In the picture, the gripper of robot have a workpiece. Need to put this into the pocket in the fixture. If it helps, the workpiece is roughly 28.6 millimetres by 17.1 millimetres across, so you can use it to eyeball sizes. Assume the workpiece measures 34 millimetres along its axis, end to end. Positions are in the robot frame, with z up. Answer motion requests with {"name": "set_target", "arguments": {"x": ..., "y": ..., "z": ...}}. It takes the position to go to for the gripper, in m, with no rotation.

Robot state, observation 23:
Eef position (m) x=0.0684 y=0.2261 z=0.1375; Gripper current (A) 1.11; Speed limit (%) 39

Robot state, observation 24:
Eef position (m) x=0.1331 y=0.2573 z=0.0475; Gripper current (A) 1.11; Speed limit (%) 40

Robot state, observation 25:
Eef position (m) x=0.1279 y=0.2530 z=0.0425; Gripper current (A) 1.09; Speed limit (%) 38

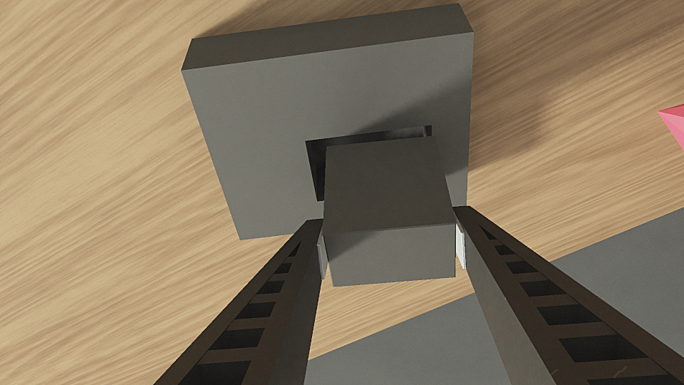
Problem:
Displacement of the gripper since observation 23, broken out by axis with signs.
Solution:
x=0.0595 y=0.0269 z=-0.0950
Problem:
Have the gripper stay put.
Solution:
{"name": "set_target", "arguments": {"x": 0.1279, "y": 0.2530, "z": 0.0425}}
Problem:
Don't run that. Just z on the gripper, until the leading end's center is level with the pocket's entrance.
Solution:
{"name": "set_target", "arguments": {"x": 0.1279, "y": 0.2530, "z": 0.0413}}
